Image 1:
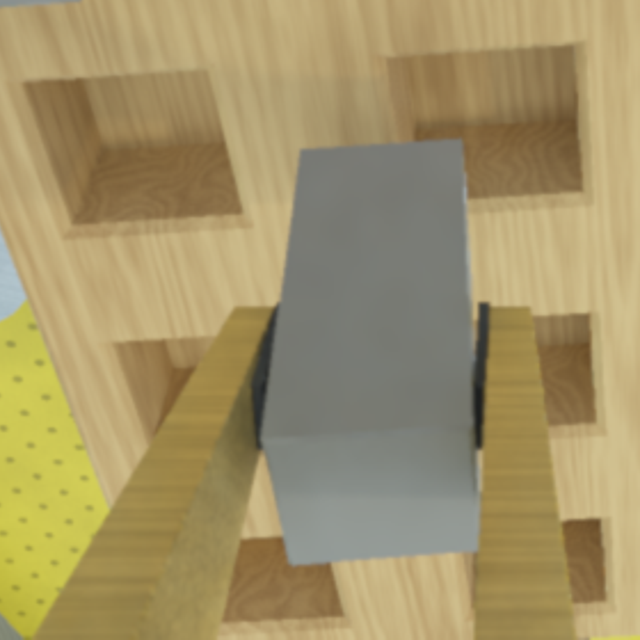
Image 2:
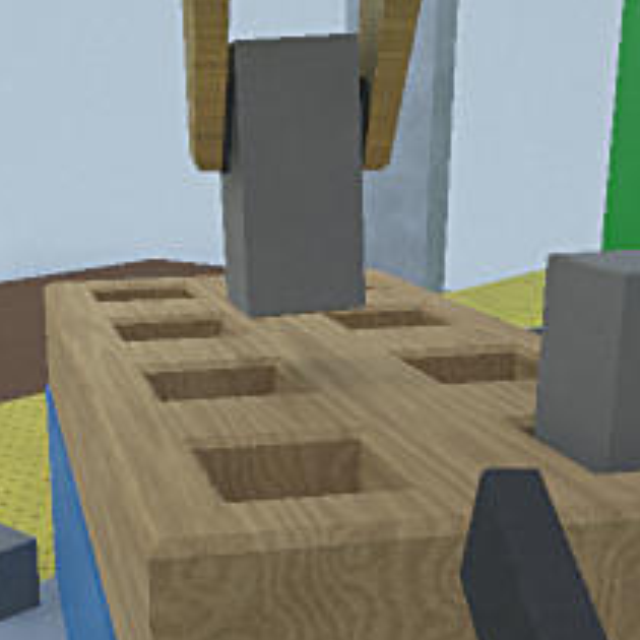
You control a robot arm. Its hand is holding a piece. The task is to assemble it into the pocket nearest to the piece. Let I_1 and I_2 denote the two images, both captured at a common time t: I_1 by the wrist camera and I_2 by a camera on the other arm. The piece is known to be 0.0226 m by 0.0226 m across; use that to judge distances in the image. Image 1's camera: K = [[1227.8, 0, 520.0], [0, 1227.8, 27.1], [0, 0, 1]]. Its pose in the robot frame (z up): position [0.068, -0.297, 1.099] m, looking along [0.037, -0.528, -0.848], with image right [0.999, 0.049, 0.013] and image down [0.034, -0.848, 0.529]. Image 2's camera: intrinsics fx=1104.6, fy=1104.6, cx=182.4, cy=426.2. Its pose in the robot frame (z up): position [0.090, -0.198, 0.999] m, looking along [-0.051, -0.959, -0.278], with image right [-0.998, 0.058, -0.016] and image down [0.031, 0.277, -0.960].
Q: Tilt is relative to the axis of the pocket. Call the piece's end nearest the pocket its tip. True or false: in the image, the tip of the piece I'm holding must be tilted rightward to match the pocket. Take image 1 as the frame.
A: True
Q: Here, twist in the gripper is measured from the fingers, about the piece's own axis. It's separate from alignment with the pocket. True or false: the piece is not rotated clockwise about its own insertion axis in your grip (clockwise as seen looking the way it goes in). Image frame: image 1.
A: True
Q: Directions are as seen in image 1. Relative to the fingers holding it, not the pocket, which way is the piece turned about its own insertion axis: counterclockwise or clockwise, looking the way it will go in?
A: Counterclockwise
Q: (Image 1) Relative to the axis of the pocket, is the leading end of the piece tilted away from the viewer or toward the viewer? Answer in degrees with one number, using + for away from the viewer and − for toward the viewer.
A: -1
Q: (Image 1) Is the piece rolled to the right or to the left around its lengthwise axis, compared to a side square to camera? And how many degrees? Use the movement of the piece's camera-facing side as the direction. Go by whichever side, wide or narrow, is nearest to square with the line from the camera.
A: 7° left
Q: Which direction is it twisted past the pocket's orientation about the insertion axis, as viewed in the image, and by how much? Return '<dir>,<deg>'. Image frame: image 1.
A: clockwise,2
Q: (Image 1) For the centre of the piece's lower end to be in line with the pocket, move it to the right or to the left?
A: right
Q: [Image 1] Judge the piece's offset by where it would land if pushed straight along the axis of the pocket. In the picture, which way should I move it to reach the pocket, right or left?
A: right
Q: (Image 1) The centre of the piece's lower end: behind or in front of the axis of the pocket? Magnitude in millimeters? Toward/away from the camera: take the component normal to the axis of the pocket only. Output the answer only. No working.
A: 3.5 mm behind
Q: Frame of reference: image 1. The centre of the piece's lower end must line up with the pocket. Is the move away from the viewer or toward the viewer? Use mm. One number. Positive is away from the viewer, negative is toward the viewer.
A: -3.5
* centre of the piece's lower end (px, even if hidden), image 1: (388, 202)
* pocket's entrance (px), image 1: (487, 133)
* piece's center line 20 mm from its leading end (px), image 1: (384, 304)
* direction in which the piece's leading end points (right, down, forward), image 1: [-0.06, -0.55, 0.83]
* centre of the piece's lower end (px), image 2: (293, 305)
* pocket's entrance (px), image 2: (223, 377)
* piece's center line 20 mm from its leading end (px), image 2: (289, 203)
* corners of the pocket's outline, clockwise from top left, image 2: (143, 365), (274, 358), (313, 390), (165, 399)
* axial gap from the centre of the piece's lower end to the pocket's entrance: 13.4 mm
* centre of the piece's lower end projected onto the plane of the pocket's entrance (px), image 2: (292, 371)
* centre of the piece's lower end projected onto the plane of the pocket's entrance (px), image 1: (395, 145)
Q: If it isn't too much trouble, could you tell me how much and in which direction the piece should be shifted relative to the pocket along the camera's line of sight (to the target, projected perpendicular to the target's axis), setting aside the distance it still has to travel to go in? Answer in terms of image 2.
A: 4.7 mm toward the camera
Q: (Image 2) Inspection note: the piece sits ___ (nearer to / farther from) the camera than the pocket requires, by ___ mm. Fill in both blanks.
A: Farther from, 4.7 mm
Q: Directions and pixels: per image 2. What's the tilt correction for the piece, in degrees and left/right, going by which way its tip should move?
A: 3° left
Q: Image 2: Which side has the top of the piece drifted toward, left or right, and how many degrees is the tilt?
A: Left, 3°
